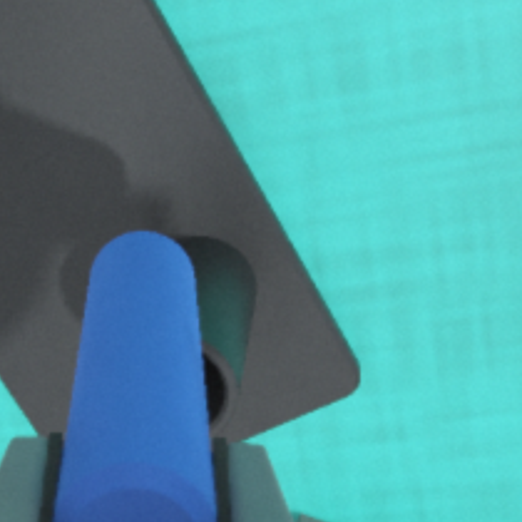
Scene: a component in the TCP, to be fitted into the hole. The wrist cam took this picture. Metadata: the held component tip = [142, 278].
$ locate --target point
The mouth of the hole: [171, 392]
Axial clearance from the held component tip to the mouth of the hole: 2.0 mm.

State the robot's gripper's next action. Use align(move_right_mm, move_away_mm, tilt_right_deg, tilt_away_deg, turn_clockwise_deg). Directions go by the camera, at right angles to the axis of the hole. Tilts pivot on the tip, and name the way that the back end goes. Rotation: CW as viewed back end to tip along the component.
align(10.1, 18.7, -6, 7, 0)
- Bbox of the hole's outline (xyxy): [119, 344, 224, 438]
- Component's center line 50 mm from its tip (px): [138, 408]
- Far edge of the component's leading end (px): [131, 314]
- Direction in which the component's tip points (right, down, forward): [0.05, -0.39, 0.92]
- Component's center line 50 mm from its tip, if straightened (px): [80, 437]
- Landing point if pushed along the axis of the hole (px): [144, 273]
